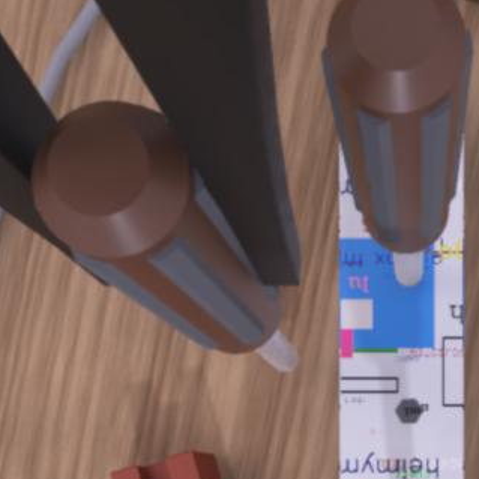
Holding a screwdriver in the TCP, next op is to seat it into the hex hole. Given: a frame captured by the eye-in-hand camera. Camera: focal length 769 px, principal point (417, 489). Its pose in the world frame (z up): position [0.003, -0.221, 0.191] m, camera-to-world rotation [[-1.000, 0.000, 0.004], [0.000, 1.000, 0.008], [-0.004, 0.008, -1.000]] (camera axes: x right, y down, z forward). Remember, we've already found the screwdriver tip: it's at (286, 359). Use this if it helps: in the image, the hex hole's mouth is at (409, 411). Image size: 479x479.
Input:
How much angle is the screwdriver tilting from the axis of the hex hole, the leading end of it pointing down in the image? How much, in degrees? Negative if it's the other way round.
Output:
1
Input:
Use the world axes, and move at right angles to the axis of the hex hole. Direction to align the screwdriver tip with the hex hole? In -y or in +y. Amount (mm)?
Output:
12 mm +y
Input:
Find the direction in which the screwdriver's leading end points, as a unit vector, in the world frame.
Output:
[0.00, 0.01, -1.00]
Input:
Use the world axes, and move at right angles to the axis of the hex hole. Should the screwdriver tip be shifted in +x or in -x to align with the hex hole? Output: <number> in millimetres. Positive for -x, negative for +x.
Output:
29
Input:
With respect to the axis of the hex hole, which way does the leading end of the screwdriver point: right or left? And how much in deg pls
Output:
0 degrees
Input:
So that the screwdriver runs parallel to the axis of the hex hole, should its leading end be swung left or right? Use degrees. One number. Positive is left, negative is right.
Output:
0
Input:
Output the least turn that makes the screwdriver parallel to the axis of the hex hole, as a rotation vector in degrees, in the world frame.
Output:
[-1, 0, 0]
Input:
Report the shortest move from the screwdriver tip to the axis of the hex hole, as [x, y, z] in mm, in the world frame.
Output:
[-28.6, 11.8, 0.0]
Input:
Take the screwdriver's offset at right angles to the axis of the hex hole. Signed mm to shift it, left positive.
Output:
-29 mm
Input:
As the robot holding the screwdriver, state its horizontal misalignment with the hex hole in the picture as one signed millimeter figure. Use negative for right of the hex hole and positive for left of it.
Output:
+29 mm
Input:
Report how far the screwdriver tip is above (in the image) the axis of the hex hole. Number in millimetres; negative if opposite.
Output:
12
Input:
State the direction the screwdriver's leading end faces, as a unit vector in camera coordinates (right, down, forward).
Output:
[0.00, 0.01, 1.00]
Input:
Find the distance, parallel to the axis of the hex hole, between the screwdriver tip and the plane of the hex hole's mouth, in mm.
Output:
Can't tell exactly from nearly end-on: probably 0 to 16 mm. A side view would help.
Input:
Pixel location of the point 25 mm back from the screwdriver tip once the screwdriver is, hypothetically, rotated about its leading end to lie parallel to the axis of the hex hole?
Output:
(264, 339)
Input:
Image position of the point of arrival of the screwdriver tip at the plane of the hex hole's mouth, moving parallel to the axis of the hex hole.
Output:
(287, 360)
